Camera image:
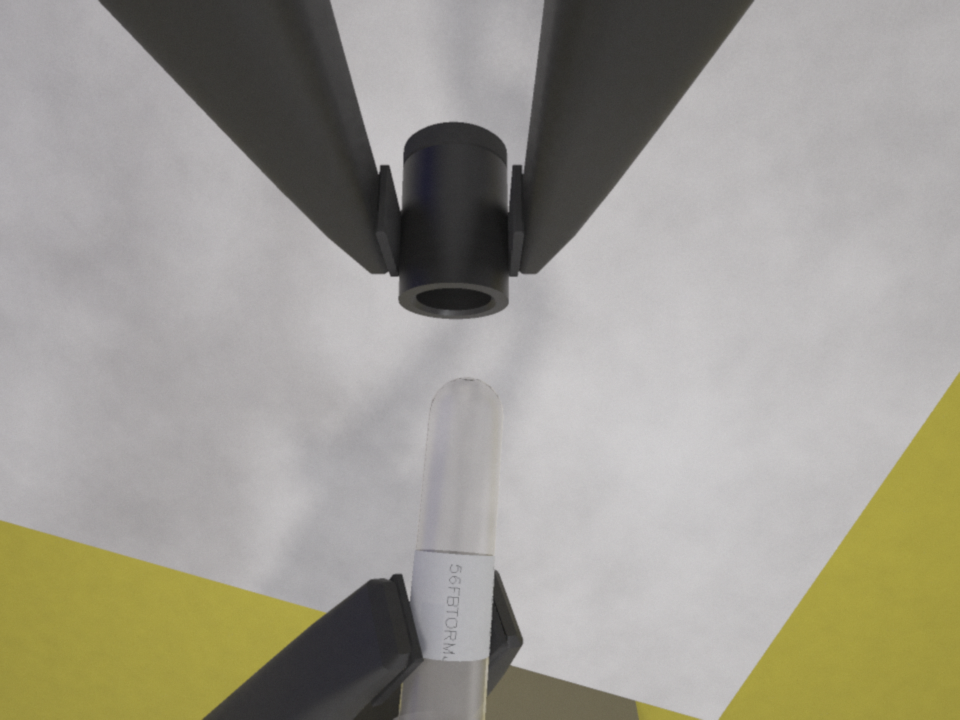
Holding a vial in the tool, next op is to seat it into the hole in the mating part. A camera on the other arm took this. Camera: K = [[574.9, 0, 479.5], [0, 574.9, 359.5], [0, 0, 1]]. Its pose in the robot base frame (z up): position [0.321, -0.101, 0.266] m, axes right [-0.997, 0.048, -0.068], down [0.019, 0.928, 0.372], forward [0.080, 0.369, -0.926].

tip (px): (469, 378)
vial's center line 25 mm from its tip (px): (459, 496)
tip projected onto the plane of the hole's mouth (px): (469, 295)
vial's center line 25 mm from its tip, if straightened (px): (468, 496)
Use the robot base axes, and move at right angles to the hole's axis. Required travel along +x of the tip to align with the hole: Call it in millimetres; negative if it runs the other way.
4.1
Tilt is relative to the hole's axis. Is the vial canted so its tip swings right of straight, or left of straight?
Right
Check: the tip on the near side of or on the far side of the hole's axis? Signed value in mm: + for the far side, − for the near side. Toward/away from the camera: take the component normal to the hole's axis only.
-5.2
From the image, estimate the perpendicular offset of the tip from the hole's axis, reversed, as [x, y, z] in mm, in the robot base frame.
[4.1, 2.8, -3.9]
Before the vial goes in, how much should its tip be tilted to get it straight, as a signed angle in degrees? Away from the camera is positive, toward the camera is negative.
-3°
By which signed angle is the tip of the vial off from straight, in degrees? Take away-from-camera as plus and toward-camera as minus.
+3°
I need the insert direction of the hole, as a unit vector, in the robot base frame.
[0.00, -0.82, -0.58]
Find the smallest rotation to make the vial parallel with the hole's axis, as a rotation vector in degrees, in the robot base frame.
[-3, -2, 3]
